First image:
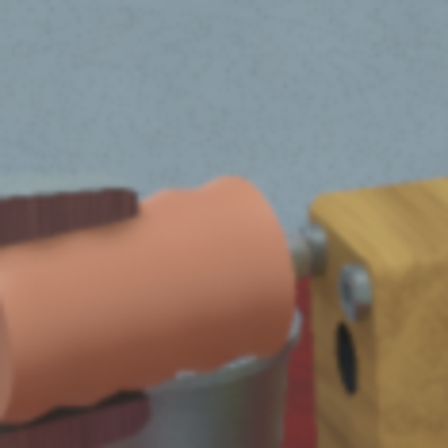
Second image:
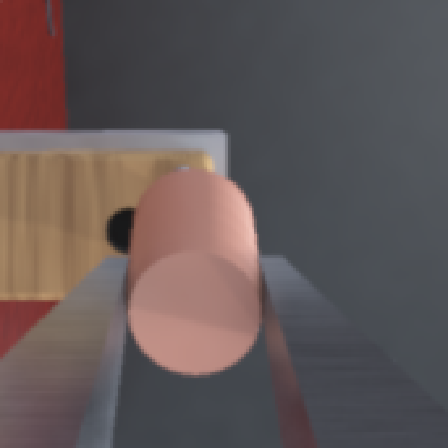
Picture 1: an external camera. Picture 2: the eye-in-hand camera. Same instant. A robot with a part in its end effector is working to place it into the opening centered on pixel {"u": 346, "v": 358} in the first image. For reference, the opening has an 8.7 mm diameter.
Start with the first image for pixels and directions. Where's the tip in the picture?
(300, 252)
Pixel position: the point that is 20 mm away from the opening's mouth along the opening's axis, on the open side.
(176, 383)
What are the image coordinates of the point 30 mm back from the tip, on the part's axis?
(69, 309)
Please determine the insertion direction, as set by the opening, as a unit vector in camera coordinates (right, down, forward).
[0.96, -0.10, 0.26]
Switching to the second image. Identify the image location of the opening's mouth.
(128, 231)
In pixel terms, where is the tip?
(192, 210)
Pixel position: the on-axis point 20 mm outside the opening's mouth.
(122, 243)
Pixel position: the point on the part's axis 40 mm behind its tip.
(194, 307)
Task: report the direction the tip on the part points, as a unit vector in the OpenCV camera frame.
[0.05, -0.15, 0.99]
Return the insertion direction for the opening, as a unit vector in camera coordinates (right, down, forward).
[0.06, 0.12, 0.99]
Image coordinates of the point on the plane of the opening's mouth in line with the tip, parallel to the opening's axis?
(192, 208)
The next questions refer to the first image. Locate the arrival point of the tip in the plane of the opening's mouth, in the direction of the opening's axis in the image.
(331, 248)
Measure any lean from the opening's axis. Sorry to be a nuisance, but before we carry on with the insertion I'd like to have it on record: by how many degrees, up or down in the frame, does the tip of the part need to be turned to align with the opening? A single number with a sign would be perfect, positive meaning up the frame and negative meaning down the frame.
-5°
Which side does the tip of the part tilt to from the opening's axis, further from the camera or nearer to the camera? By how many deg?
Further, 15°
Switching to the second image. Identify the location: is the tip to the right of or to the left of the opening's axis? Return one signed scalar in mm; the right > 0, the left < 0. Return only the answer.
12
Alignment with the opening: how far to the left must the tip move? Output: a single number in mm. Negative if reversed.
12
